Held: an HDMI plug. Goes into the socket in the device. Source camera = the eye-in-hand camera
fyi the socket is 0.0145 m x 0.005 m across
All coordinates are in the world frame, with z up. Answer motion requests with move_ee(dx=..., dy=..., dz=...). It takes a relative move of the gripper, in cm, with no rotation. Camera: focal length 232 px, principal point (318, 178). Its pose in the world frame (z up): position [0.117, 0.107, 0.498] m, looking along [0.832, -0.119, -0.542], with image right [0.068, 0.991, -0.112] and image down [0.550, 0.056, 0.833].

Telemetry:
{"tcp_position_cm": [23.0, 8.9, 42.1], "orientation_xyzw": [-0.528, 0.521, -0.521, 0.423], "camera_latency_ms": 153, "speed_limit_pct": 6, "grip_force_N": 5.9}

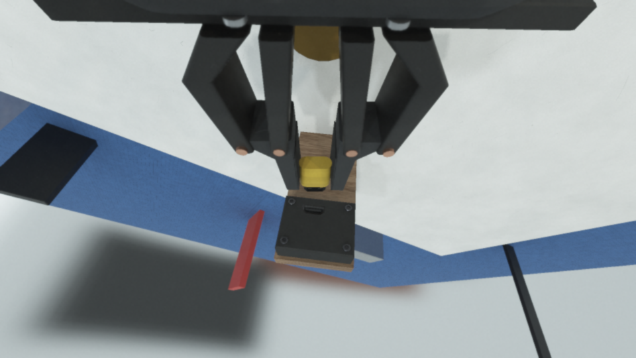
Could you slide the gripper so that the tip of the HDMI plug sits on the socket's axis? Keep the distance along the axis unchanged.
move_ee(dx=0.0, dy=0.0, dz=0.4)
